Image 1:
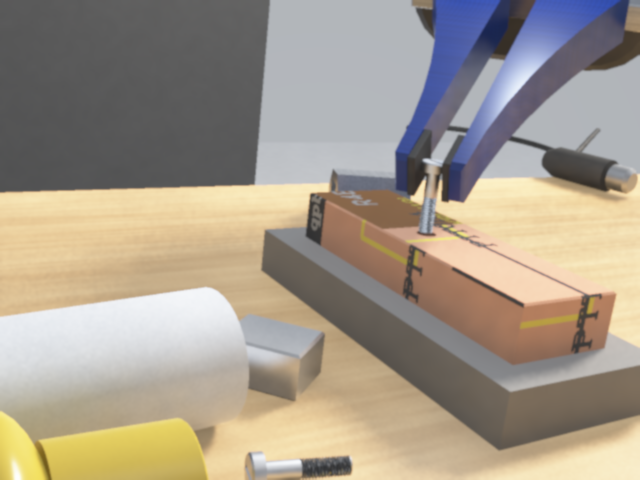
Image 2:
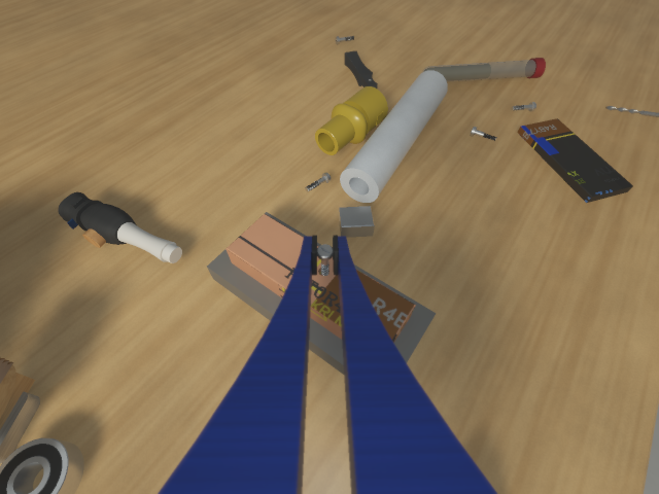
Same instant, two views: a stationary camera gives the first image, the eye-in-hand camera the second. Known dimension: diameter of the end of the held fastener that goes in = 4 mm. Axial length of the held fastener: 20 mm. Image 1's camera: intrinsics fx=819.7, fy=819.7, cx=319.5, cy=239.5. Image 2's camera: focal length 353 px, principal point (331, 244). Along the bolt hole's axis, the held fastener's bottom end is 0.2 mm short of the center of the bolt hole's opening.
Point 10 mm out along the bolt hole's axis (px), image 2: (323, 260)
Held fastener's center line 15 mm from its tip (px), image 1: (432, 179)
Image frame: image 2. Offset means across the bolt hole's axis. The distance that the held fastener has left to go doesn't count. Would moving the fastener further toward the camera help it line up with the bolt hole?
No
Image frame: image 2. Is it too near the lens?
Yes
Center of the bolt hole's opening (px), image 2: (323, 271)
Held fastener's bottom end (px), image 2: (325, 272)
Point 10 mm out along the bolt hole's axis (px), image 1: (431, 198)
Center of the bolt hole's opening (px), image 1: (426, 233)
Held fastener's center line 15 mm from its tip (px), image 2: (325, 256)
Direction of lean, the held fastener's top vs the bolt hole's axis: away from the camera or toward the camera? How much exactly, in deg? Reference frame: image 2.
0°
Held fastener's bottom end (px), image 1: (425, 231)
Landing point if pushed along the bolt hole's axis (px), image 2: (325, 273)
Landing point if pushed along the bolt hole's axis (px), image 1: (425, 232)
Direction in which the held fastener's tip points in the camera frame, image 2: [-0.01, 0.58, 0.81]
